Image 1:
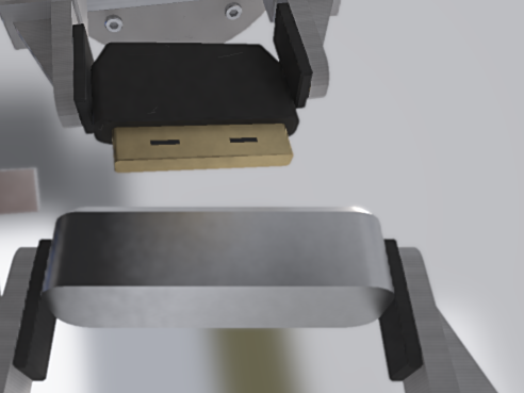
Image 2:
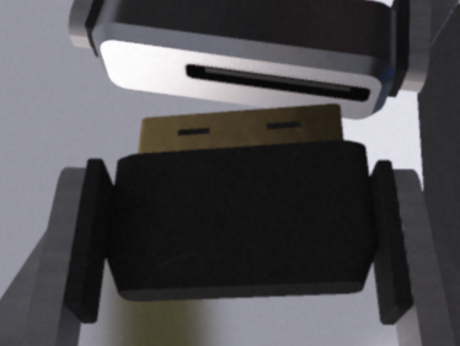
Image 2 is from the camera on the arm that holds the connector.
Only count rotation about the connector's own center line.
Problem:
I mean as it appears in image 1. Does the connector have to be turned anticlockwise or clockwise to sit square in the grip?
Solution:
anticlockwise
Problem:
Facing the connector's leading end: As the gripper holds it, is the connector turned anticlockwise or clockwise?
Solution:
clockwise
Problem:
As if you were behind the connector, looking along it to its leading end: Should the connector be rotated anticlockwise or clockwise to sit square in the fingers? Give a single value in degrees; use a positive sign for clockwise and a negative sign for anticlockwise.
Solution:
8
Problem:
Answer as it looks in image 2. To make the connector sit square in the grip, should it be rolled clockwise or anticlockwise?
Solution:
clockwise
